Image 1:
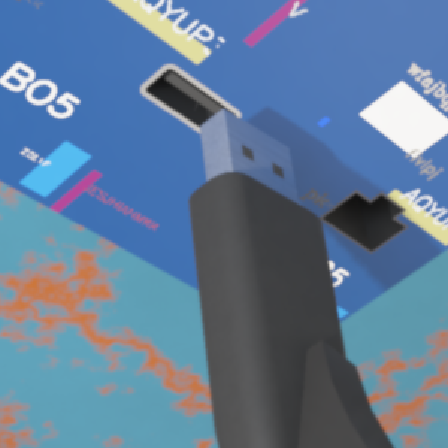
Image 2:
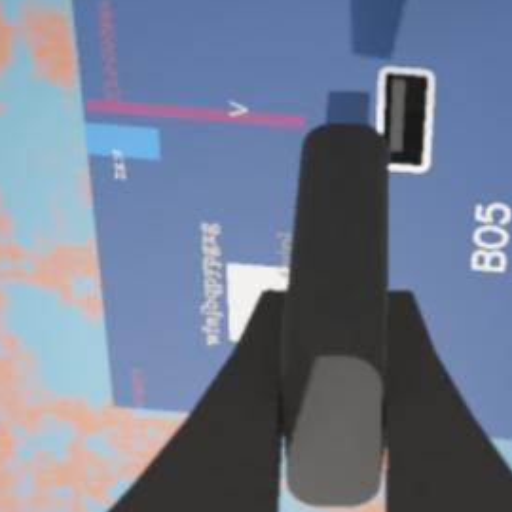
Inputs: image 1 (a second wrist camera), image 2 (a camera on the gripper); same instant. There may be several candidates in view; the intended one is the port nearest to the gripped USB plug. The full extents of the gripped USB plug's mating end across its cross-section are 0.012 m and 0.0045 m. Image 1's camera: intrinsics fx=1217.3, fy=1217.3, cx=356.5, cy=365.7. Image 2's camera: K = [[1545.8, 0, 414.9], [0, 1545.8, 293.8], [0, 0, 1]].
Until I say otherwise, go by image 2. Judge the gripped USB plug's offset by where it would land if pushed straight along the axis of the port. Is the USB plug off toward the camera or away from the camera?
toward the camera
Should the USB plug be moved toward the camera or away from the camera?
away from the camera
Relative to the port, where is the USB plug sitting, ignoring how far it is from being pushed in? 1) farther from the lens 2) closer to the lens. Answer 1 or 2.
2
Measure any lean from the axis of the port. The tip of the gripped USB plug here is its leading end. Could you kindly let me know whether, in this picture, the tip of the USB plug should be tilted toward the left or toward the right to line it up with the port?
The tip should be tilted toward the right.
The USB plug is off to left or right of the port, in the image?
Left
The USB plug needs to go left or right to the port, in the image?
Right
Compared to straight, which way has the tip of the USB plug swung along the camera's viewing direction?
Away from the camera
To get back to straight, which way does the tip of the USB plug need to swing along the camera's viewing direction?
Toward the camera
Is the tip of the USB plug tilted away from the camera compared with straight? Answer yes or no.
yes
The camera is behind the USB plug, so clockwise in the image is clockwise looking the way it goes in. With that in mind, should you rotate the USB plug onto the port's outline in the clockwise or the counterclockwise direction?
Rotate it in the clockwise direction.
